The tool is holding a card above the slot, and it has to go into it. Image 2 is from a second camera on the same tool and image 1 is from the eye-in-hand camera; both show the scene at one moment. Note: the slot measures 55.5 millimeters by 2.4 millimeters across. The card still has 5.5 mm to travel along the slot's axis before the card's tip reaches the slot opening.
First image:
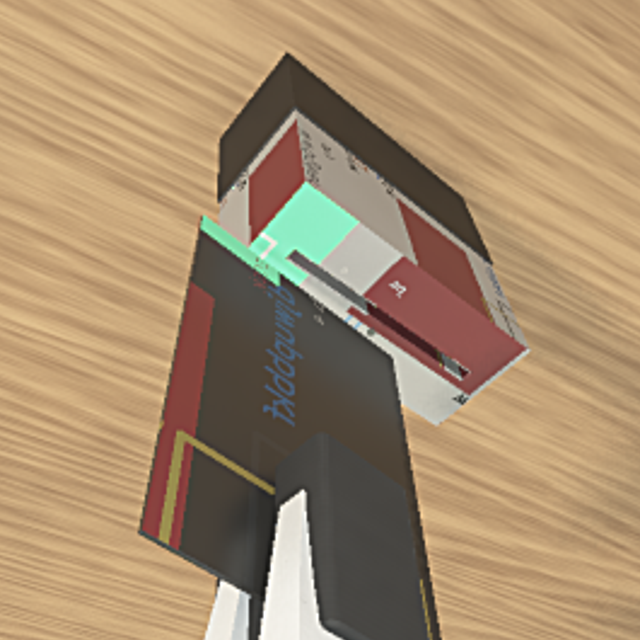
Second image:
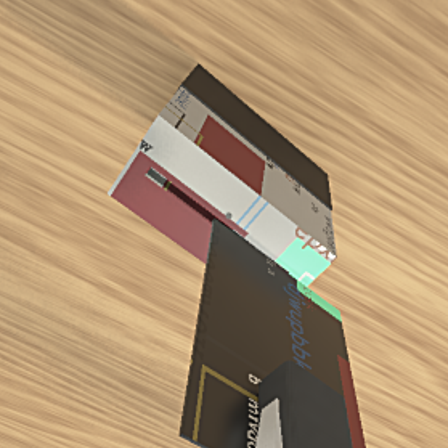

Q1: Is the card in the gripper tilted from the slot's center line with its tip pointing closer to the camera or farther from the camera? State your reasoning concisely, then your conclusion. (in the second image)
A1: If it were straight, the card would be seen about 29° from end-on
It's seen about 31° from end-on
Its rear end leans 31 - 29 = 2° farther from the camera, so its tip points closer to the camera
Answer: Closer

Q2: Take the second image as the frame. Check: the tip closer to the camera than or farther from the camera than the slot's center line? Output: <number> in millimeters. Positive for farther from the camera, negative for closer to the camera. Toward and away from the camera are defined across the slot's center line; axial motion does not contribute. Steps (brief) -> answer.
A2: The second image: tip at [279, 267], slot at [220, 225]
The first image: tip at [302, 290], slot at [384, 319]
Let g be the gap along the axis, d the offset away from the second image's camera, and s the offset to the right in the second image
s ≈ 21.0 mm
In the second image it looks 7.7 mm out along the axis: 0.43 g + 0.89 d - 0.13 s = 7.7
In the first image it looks -10.3 mm out along the axis: 0.59 g - 0.73 d - 0.33 s = -10.3
Solving: g = 5.5 mm, d = 9.1 mm
Answer: +9.1

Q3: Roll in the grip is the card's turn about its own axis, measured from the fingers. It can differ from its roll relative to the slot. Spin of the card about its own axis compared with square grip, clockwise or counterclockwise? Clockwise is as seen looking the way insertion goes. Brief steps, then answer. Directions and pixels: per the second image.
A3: Across its tip, its midline runs from [217, 221] to [335, 309]
Square in the fingers, that would run from [218, 219] to [334, 310]
So it's rolled about 2° counterclockwise
Answer: Counterclockwise

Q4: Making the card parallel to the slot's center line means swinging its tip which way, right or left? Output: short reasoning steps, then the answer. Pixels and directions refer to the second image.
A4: Tip at [279, 267]
30 mm back along its center line: [282, 324]
If it were straight, that would be at [277, 320]
The difference has a component of 6.2 px right
At about 3.57 px/mm, that's 6.2 / 3.57 = 1.7 mm
Its rear end leans asin(1.7 / 30) = 3° that way, so its tip points left
Answer: Right
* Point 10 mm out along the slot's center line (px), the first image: [390, 345]
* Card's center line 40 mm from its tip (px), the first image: [304, 407]
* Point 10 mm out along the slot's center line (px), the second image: [216, 239]
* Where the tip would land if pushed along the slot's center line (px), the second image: [280, 259]
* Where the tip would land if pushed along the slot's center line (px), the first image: [300, 277]

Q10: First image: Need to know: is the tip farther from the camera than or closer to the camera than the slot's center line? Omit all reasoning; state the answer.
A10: Closer

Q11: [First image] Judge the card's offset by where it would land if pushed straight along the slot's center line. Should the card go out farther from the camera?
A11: Yes
